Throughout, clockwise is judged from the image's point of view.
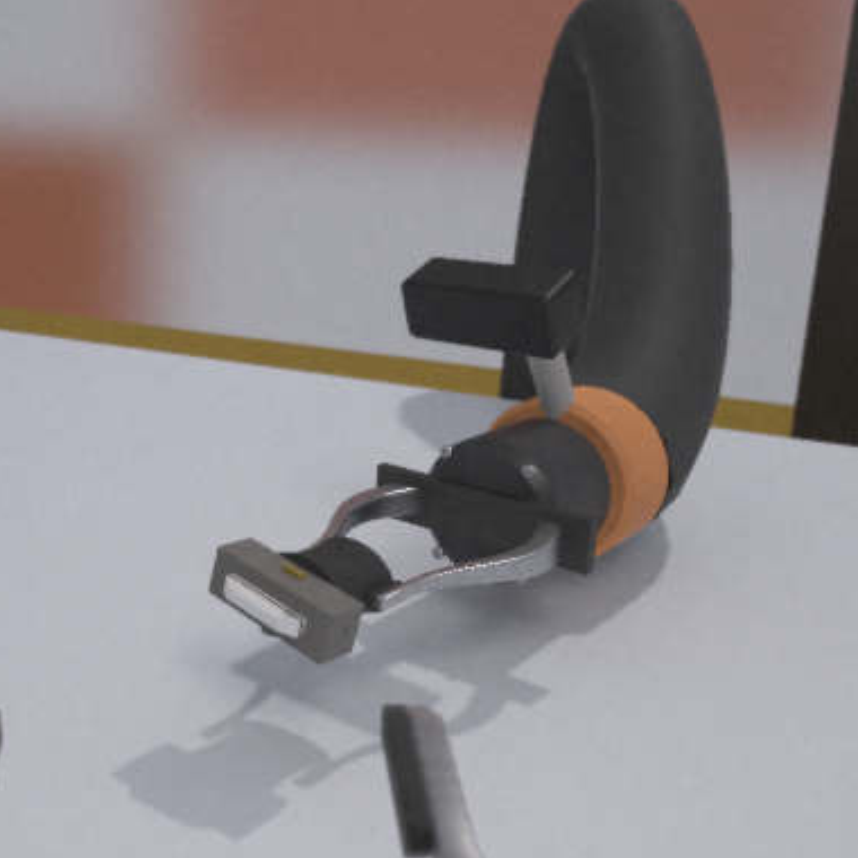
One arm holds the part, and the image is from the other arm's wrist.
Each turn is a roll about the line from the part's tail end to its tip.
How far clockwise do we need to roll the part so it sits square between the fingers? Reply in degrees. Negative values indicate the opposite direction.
-9.8
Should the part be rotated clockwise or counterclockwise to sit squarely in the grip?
counterclockwise
